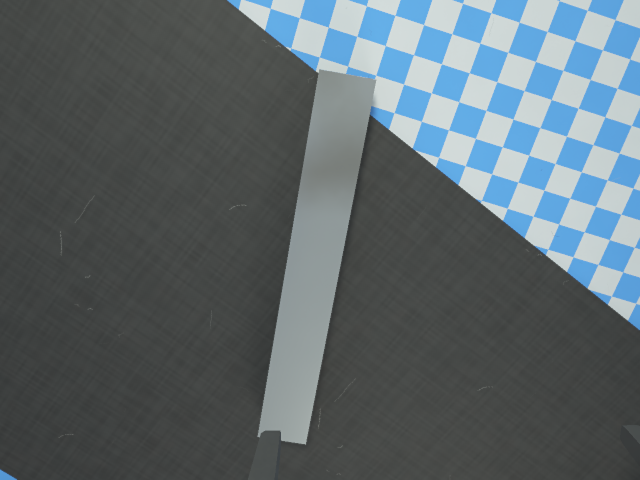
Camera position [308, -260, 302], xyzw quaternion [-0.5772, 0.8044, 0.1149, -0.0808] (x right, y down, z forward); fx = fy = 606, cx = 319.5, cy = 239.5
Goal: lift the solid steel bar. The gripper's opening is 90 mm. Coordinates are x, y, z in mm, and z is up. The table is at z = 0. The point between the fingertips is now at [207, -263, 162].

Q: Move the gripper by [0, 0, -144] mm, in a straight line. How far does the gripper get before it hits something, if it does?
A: About 138 mm

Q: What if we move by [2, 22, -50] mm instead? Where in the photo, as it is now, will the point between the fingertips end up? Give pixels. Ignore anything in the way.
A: [356, 362]

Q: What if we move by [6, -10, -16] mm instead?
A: [467, 374]
